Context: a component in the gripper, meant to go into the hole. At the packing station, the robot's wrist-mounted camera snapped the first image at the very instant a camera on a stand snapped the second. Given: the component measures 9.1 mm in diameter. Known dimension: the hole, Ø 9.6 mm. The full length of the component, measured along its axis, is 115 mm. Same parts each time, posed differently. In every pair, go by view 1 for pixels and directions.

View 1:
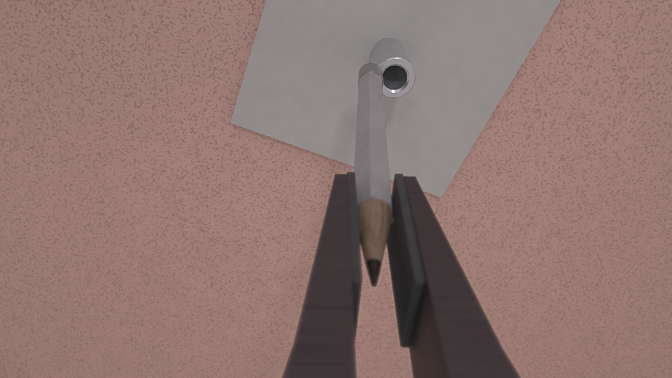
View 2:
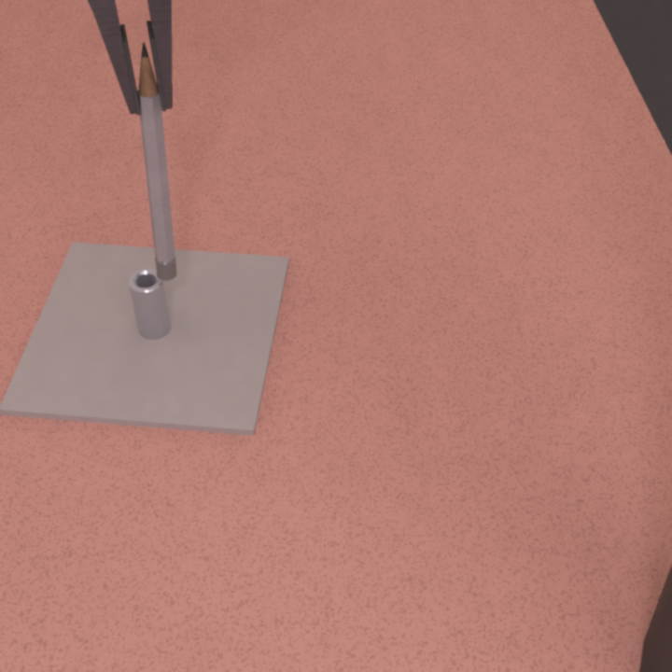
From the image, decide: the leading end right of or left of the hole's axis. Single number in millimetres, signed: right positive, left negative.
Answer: -8.5
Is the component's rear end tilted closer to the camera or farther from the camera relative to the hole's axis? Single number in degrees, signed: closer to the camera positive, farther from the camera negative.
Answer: 1
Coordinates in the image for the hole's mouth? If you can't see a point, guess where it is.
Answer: (394, 78)
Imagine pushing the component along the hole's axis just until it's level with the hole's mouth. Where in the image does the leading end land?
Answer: (370, 72)
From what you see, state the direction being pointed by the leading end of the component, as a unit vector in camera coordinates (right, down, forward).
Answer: [0.05, -0.51, 0.86]

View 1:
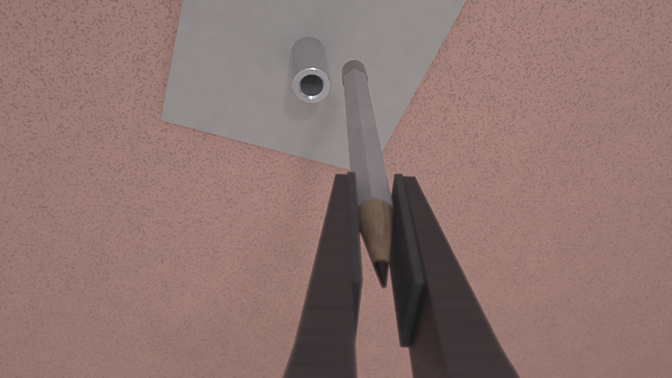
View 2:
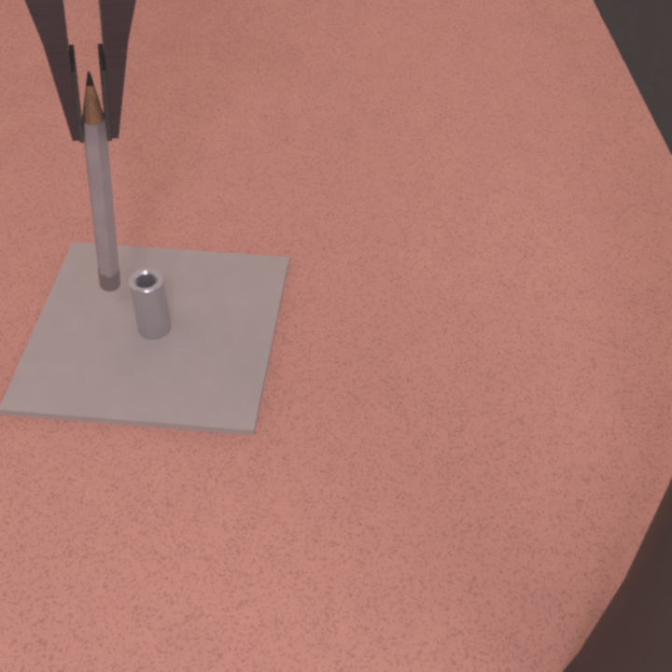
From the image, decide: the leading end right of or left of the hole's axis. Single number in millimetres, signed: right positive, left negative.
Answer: 17.1
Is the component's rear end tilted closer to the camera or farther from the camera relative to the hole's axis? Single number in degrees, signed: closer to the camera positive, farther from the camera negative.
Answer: 10
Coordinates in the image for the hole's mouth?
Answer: (311, 86)
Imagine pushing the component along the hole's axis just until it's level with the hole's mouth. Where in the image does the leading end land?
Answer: (350, 58)
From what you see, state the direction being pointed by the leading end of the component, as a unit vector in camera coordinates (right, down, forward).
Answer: [-0.02, -0.52, 0.85]

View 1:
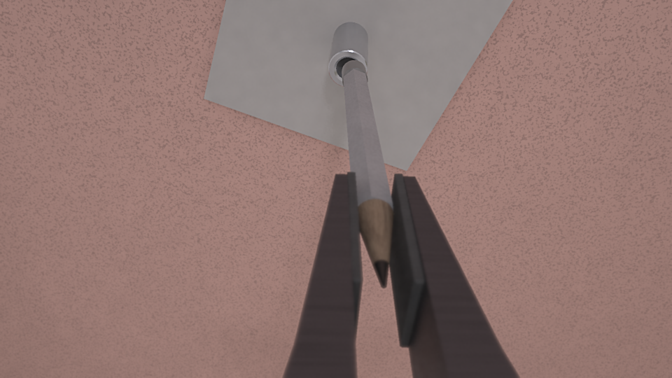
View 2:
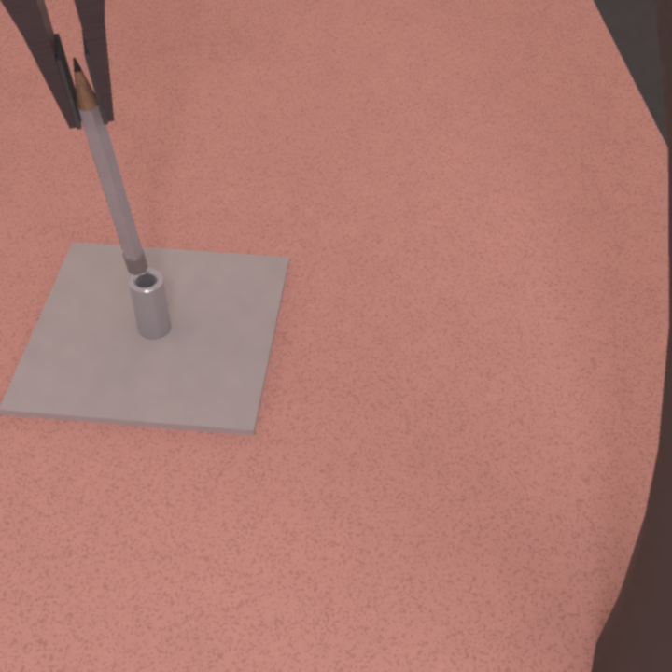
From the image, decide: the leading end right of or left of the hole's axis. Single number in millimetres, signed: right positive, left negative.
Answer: 2.3
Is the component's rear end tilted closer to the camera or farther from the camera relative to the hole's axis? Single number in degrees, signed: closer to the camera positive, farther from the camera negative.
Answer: 8
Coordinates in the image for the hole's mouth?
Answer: (347, 69)
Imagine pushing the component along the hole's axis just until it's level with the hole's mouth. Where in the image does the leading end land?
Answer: (354, 58)
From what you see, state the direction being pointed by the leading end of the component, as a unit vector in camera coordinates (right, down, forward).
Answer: [-0.02, -0.52, 0.85]

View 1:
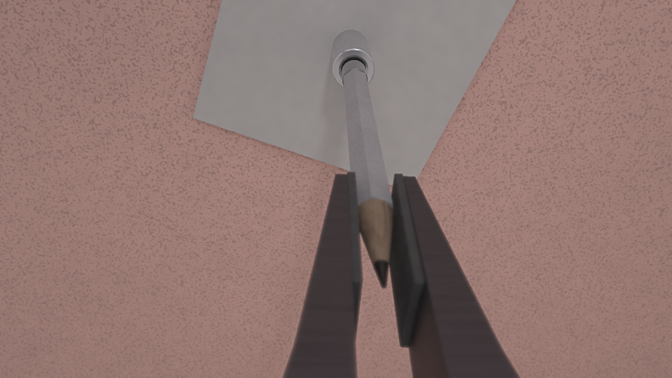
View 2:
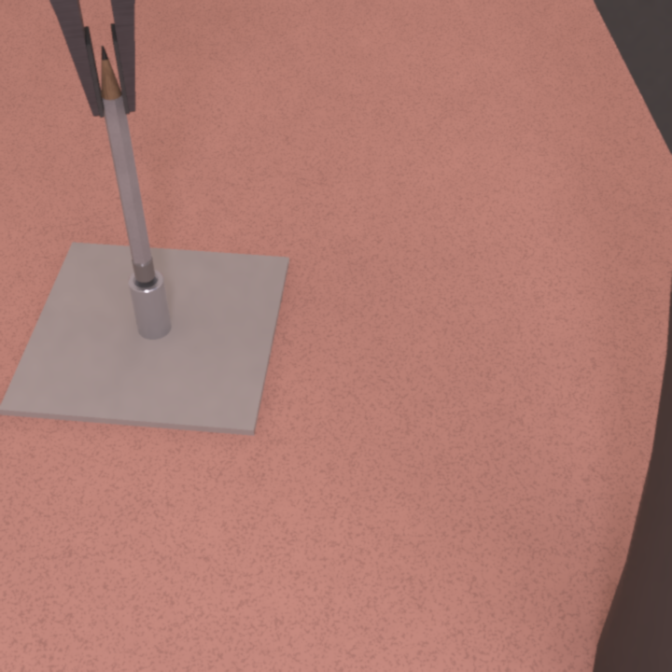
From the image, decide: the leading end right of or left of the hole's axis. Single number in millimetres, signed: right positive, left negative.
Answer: 0.0
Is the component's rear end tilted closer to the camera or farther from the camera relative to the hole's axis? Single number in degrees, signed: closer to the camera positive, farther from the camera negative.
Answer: 0
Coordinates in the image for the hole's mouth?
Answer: (353, 70)
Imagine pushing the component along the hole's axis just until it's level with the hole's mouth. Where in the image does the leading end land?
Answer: (353, 70)
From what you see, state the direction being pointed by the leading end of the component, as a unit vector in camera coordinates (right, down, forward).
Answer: [-0.02, -0.52, 0.85]
